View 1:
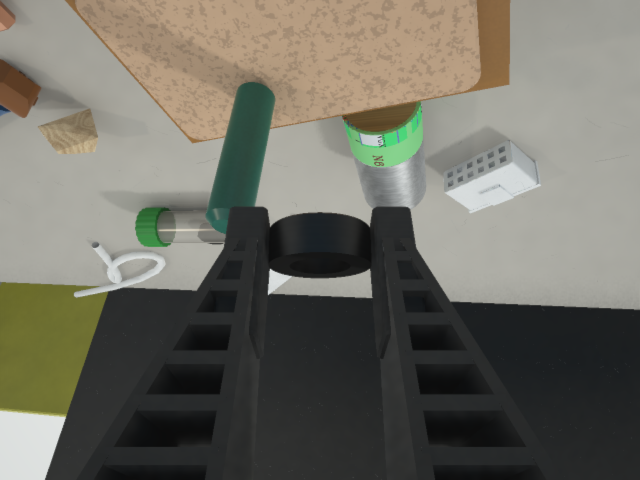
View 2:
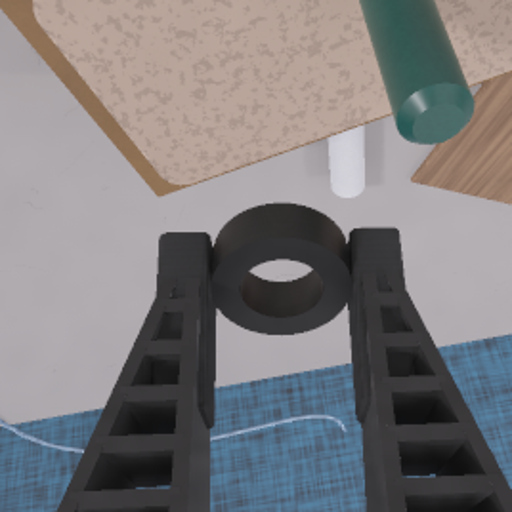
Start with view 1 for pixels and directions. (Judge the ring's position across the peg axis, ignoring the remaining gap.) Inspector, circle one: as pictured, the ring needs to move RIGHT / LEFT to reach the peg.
Left
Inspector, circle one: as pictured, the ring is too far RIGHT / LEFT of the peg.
Right
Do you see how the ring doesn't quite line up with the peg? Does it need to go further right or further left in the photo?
It needs to go further left.
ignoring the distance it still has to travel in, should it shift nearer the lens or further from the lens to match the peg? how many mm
further from the lens, 21 mm
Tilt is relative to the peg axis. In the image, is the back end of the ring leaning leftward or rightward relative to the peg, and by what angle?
Rightward, 7.1°
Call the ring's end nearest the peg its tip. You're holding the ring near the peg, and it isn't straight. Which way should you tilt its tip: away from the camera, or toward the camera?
away
